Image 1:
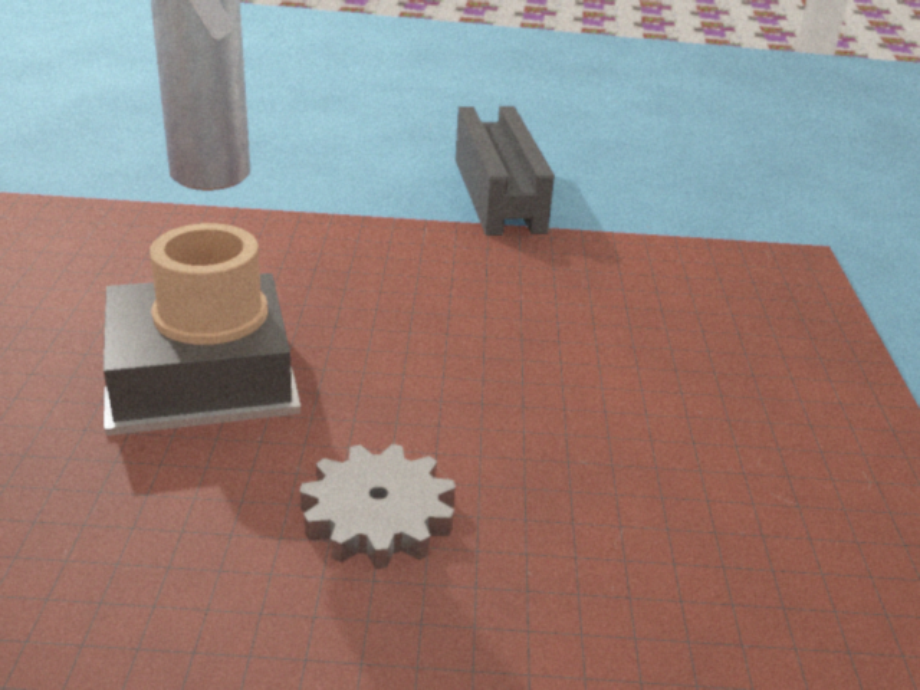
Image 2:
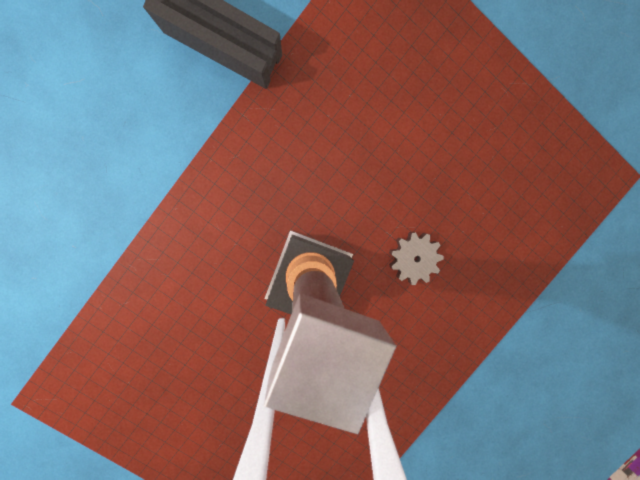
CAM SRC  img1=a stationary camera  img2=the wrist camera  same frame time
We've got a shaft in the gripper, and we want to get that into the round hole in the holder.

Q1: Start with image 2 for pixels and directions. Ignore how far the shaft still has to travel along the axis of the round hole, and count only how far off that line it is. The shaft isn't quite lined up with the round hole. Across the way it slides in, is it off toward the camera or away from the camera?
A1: toward
